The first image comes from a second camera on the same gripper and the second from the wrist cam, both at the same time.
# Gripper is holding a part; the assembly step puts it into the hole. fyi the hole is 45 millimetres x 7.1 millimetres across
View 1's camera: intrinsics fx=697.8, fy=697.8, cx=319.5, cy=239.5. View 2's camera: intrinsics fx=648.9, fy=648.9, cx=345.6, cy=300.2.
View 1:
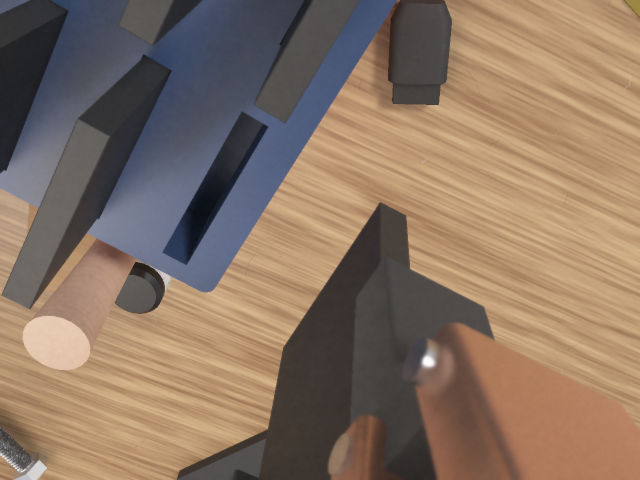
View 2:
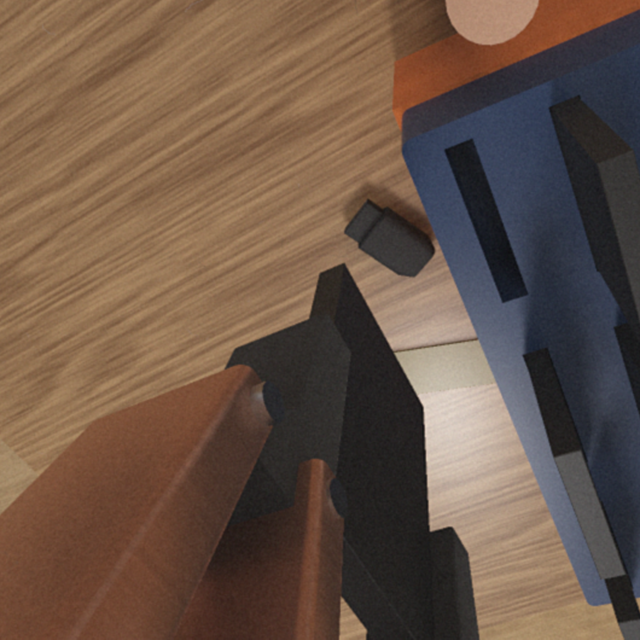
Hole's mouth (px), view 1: (212, 193)
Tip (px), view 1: (340, 285)
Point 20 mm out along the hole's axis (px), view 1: (193, 233)
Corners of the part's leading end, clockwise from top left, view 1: (380, 201), (406, 215), (306, 357), (283, 346)
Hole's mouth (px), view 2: (488, 226)
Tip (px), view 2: (374, 343)
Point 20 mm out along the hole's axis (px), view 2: (499, 262)
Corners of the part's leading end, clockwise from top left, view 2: (319, 272), (344, 262), (423, 406), (400, 414)
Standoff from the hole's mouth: 23.0 mm
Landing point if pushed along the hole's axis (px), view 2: (377, 295)
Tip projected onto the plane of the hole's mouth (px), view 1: (345, 234)
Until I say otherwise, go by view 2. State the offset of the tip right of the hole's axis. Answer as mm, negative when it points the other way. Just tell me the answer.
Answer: -29.8
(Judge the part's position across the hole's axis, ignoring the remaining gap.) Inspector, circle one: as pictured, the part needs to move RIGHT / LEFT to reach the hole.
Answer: Right
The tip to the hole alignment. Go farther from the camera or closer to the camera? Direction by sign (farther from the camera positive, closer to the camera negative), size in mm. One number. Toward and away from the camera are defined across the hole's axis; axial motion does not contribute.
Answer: -16.8
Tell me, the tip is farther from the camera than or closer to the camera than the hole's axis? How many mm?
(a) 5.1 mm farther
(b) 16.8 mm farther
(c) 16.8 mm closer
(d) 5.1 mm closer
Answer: b
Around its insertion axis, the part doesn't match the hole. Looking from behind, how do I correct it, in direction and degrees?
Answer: Clockwise by 2°
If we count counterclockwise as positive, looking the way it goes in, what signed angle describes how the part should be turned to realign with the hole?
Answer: -2°
